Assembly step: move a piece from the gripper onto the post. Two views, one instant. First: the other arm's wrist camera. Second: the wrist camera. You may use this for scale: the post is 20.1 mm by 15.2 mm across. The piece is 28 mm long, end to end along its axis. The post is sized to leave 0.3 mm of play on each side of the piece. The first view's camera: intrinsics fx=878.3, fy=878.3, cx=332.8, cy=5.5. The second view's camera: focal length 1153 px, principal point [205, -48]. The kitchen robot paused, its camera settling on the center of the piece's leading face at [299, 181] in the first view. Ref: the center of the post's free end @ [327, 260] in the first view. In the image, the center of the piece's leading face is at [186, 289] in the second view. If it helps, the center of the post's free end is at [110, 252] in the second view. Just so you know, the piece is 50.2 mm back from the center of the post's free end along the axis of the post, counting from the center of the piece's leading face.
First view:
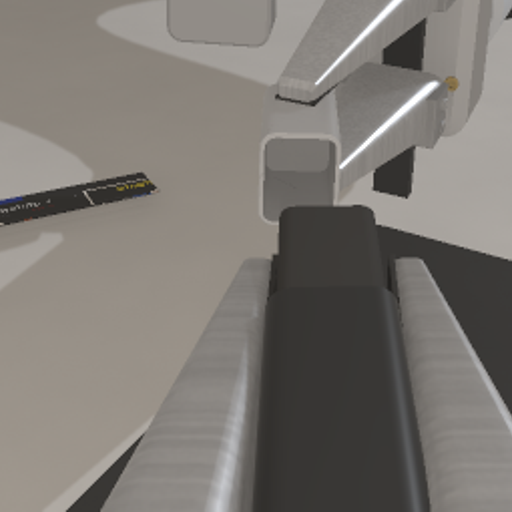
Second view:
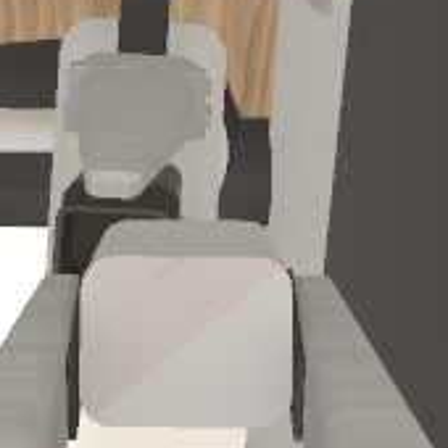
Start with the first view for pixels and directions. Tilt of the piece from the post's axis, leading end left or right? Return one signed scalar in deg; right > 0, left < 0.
1
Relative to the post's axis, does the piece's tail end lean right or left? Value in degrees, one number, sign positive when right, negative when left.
-1
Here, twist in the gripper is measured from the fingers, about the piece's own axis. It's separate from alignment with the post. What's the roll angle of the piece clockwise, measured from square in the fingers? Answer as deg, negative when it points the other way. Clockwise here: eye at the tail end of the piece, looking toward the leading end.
0
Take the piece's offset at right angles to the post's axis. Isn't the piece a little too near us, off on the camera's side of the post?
No
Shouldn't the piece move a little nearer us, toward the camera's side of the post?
Yes
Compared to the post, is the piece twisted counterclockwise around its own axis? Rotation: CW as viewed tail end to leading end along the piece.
Yes
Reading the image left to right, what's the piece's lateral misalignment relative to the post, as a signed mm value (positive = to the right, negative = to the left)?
-4.9 mm
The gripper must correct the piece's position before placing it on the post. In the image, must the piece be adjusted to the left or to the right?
To the right
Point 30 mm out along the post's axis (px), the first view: [323, 171]
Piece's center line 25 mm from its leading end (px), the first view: [298, 131]
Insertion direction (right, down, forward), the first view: [0.03, 0.30, -0.95]
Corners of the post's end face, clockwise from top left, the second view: [56, 204], [171, 211], [165, 299], [50, 293]
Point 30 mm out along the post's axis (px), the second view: [97, 288]
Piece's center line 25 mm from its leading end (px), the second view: [186, 334]
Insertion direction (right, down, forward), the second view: [-0.01, 0.08, 1.00]
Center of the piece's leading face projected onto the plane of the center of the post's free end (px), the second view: [187, 228]
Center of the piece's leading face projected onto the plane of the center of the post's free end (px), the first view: [298, 329]
